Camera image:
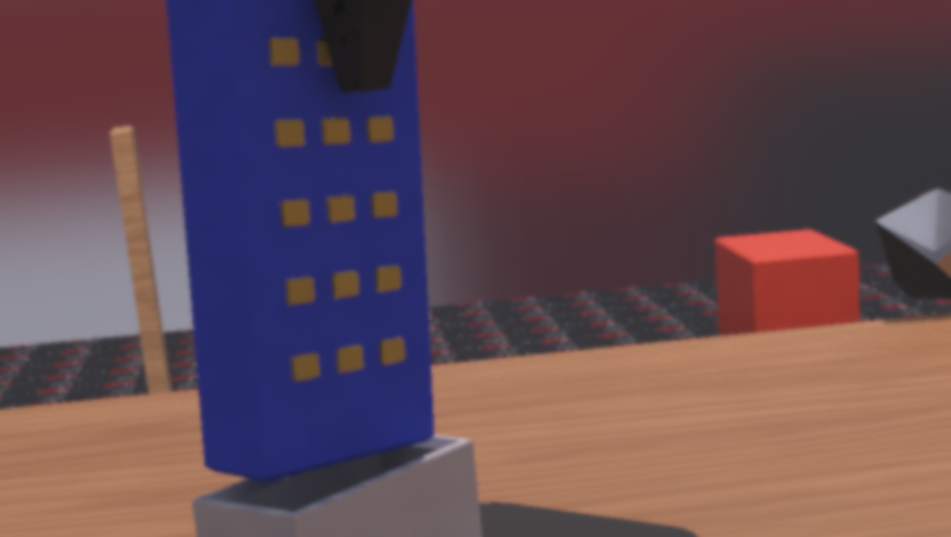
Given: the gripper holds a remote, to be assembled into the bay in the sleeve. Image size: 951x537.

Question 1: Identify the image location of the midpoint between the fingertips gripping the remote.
(313, 99)

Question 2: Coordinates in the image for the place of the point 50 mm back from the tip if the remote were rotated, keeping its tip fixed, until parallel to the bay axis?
(288, 151)

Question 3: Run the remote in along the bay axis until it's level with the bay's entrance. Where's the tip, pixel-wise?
(325, 464)

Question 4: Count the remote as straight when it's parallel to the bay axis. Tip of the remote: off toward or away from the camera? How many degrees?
Toward, 3°

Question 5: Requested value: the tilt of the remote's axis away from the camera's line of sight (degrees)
78 degrees

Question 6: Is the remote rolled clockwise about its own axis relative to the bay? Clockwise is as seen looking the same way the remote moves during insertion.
yes

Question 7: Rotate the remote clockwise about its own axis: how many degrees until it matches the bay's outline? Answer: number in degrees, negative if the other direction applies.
-6

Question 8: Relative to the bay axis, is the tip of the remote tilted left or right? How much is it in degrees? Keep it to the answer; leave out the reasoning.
left, 3 degrees

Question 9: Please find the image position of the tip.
(324, 456)

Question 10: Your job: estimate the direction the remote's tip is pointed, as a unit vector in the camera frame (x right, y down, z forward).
[0.01, 0.97, 0.23]

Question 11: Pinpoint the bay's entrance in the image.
(338, 467)

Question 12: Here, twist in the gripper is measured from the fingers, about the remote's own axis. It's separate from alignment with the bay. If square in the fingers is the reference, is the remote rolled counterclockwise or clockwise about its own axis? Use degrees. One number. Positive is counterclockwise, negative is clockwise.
-6
